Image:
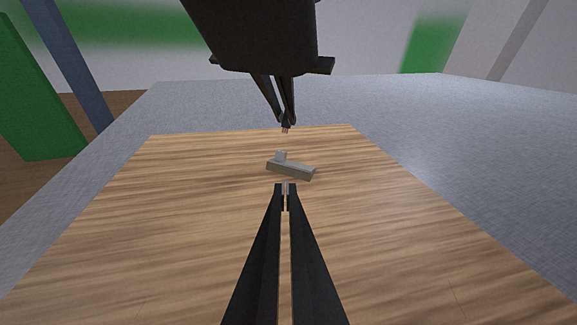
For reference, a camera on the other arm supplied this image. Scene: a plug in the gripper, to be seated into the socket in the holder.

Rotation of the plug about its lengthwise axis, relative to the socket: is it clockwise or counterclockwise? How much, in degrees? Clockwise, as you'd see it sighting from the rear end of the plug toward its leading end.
Can't tell exactly from this view: somewhere between 46 degrees clockwise and 34 degrees counterclockwise. I'd look again from closer, or from another side.
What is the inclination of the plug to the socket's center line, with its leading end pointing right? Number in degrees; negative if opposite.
-3
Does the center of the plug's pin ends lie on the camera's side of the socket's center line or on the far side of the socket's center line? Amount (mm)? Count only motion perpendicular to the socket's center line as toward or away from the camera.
Unclear from this view: somewhere between 5.0 mm to the camera's side and 25.0 mm to the far side. I'd look again from closer, or from another side.
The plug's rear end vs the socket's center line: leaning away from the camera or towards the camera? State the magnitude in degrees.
Can't tell exactly from this view: probably between 35 degrees towards and 5 degrees away. I'd look again from closer, or from another side.
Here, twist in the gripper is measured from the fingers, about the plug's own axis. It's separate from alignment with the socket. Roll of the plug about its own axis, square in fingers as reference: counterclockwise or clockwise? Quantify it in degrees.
Hard to tell from this view: probably between 67 degrees clockwise and 14 degrees counterclockwise. I'd look again from closer, or from another side.
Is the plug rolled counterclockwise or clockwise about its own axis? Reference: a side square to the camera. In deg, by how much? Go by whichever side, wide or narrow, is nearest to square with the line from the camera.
Unclear from this view: probably between 96 degrees clockwise and 16 degrees clockwise. A closer look or another angle would help.
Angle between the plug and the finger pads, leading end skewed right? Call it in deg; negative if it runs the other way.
-3
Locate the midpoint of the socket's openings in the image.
[281, 151]
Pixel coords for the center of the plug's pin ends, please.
[284, 133]
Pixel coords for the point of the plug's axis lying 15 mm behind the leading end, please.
[286, 122]
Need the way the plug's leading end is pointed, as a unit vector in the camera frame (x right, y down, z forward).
[-0.23, 0.94, 0.24]
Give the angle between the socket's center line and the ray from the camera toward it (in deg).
79
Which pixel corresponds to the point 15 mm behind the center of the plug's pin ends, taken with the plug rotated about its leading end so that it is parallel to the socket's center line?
[286, 122]
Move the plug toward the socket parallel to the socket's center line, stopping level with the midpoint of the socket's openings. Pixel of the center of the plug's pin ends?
[281, 149]
